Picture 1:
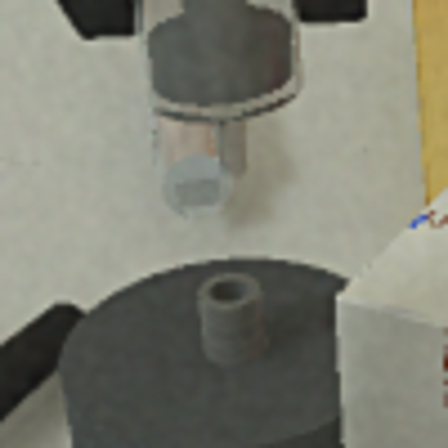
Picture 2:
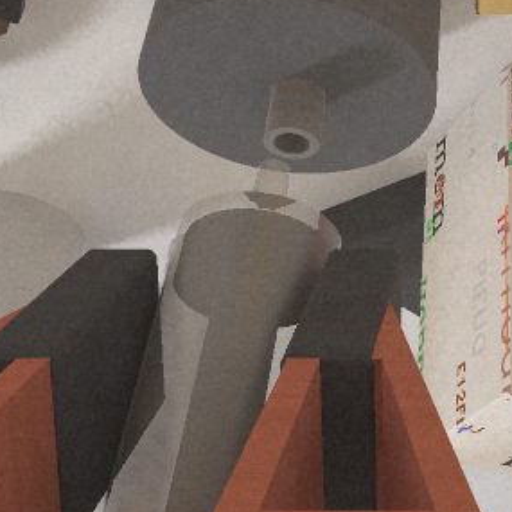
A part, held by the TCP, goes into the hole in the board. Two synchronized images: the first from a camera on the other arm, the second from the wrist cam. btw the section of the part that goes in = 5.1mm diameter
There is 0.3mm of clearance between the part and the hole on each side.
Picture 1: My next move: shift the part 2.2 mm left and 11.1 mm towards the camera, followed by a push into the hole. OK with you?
No. Tilt the part's tail end 4.3 degrees towards the camera, pivoting on its tip. Then make that move, and slide it straight in.
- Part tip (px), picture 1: (233, 170)
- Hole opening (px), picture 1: (229, 290)
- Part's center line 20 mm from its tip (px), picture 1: (217, 26)
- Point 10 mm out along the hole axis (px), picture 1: (222, 225)
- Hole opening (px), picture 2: (291, 143)
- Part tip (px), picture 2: (274, 168)
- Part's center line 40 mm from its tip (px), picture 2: (216, 457)
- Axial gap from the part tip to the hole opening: 11.7 mm
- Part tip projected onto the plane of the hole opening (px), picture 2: (285, 99)
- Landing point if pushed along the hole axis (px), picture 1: (240, 245)
